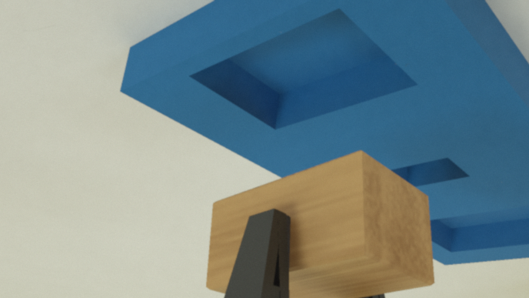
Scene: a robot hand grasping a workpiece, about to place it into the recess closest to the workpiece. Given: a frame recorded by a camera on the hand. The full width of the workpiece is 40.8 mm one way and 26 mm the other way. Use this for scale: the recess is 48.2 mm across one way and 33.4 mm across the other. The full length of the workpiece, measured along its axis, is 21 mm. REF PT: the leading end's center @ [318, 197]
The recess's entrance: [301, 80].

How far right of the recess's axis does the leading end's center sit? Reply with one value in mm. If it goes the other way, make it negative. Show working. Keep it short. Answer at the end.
Leading end at [318, 197], recess at [301, 80]
Gap along the axis ≈ 33.3 mm
Pushed straight in, it lands at [329, 69]
Its miss has a component of 27.5 px right
Scale that way ≈ 4.02 px/mm
Offset = 27.5 / 4.02 = 6.8 mm
Answer: 6.8

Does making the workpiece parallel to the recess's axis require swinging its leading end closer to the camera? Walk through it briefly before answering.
Leading end at [318, 197]
20 mm back along its center line: [317, 284]
If it were straight, that would be at [310, 285]
The difference has a component of 1.2 px closer to the camera
At about 0.99 px/mm, that's 1.2 / 0.99 = 1.2 mm
Its rear end leans asin(1.2 / 20) = 3° that way, so its leading end points farther from the camera
Answer: yes

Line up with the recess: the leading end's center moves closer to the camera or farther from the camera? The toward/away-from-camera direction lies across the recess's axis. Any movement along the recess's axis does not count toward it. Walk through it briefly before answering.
Leading end at [318, 197], recess at [301, 80]
Gap along the axis ≈ 33.3 mm
Pushed straight in, it lands at [329, 69]
Its miss has a component of 13.6 px closer to the camera
Scale that way ≈ 2.25 px/mm
Offset = 13.6 / 2.25 = 6.0 mm
Answer: farther

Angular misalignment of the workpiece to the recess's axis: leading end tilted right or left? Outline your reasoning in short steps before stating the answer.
Leading end at [318, 197]
20 mm back along its center line: [317, 284]
If it were straight, that would be at [310, 285]
The difference has a component of 7.1 px right
At about 4.73 px/mm, that's 7.1 / 4.73 = 1.5 mm
Its rear end leans asin(1.5 / 20) = 4° that way, so its leading end points left
Answer: left

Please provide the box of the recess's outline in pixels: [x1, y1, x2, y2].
[188, 8, 418, 129]

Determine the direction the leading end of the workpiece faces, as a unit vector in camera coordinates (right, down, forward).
[0.01, -0.92, 0.38]
